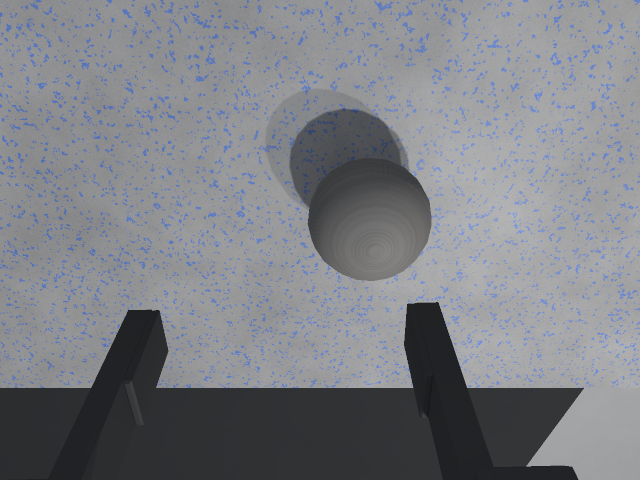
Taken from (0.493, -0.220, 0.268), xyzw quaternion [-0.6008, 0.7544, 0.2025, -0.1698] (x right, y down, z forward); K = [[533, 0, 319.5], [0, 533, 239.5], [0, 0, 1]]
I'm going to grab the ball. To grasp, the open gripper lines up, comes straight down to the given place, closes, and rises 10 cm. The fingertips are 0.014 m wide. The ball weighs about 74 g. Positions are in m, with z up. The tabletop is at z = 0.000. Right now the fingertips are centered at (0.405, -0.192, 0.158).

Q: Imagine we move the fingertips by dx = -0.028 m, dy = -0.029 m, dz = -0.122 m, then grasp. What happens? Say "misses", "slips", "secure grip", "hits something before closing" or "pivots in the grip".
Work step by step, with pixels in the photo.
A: Open fingertips: (303, 198) and (435, 195)
Their height above the table: 0.036 m
Way in: clear.
The fingers overlap it by 0.025 m from their tips.
Width at the pads: 0.057 m
Once gripped, the pads press on it about 20° from head-on.
Weight: about 74 g
Center of mass: (369, 219), 0.015 m horizontally from the middle of where it's gripped
The pads can hold that.
Answer: secure grip
